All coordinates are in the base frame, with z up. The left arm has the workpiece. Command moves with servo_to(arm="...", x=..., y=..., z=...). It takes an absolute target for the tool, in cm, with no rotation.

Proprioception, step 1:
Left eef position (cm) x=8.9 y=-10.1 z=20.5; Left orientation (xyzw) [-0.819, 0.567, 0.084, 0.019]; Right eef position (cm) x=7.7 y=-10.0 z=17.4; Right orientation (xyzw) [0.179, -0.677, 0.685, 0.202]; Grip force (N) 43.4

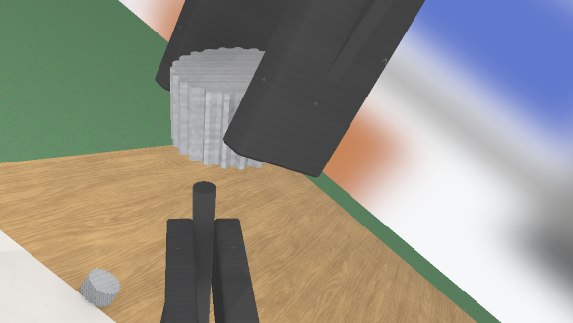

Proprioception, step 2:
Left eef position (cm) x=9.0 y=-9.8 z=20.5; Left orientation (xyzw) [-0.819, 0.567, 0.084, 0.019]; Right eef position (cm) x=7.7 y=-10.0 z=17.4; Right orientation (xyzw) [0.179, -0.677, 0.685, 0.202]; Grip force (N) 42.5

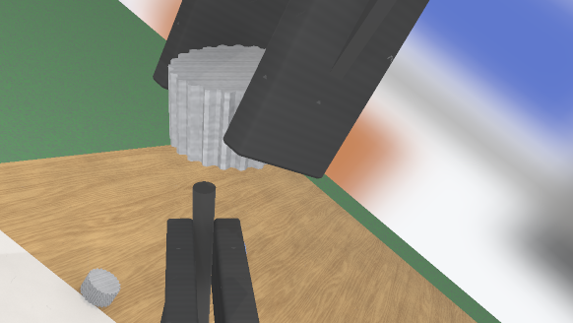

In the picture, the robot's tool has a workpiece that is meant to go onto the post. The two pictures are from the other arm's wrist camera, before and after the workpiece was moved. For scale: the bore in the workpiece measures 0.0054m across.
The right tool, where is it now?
x=7.7 y=-10.0 z=17.4
